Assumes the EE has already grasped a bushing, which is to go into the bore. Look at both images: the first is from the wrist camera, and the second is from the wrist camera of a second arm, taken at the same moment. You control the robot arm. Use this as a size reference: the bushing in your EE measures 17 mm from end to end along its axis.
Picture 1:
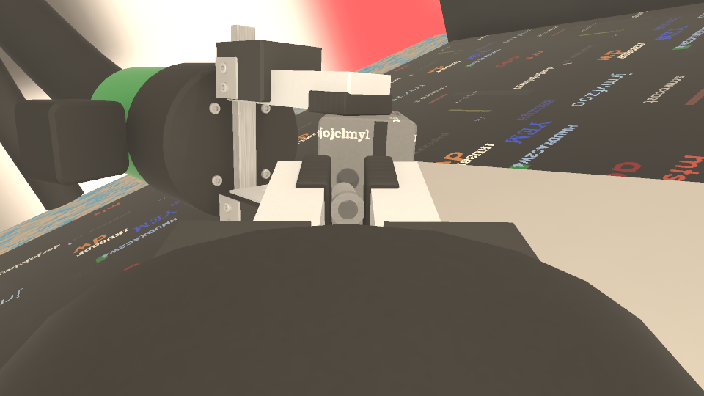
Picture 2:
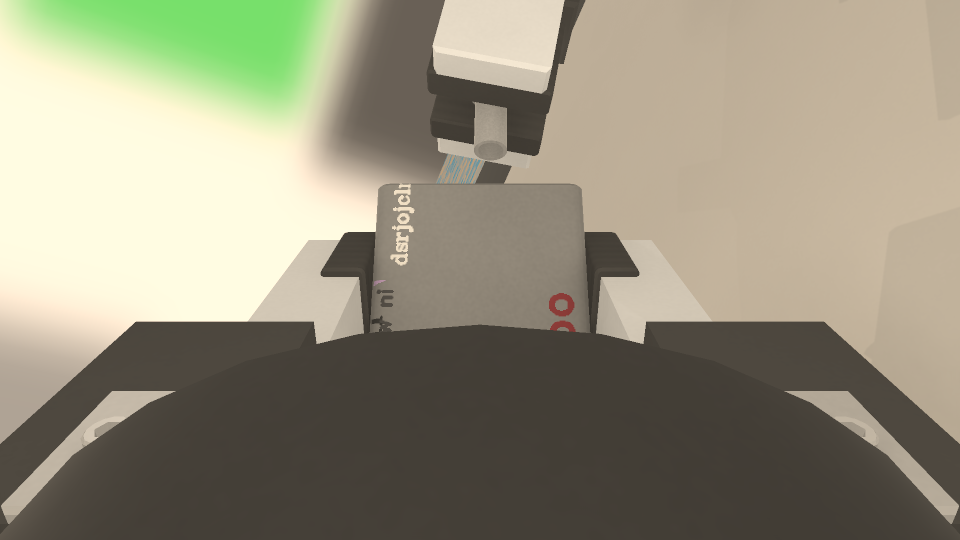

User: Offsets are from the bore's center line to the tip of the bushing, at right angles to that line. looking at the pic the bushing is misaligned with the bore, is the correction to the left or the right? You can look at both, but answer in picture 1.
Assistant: to the right
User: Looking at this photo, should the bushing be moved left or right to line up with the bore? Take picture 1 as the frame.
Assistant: It should be moved right.
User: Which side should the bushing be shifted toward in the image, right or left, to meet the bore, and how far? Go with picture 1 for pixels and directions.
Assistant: Right, 0.9 mm
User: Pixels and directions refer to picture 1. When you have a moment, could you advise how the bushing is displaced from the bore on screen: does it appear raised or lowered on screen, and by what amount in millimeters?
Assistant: Lowered, 1.7 mm
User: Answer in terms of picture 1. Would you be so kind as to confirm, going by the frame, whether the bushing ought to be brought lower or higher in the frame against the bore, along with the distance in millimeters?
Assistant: Higher, 1.7 mm
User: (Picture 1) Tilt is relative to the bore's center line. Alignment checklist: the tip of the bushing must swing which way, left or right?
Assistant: right
